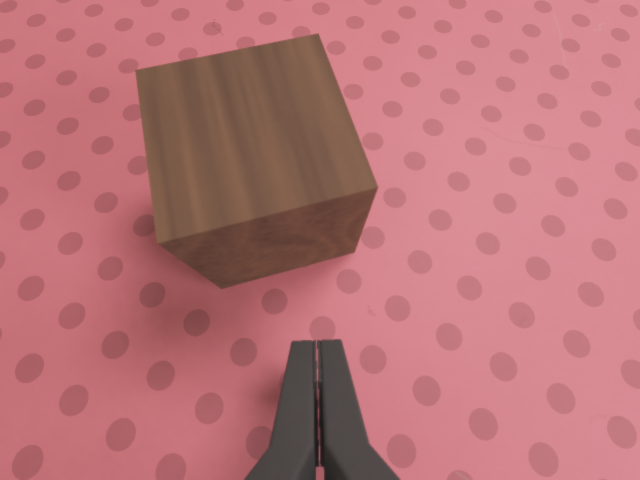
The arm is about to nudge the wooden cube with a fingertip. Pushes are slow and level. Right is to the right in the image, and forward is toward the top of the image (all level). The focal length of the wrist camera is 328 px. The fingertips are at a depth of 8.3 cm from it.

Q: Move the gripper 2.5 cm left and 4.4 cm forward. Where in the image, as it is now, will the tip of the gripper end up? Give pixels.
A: (235, 219)

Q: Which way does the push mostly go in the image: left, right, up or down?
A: up

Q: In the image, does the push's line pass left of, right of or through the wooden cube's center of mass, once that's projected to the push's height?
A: Left of it

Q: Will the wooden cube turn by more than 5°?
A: Yes.
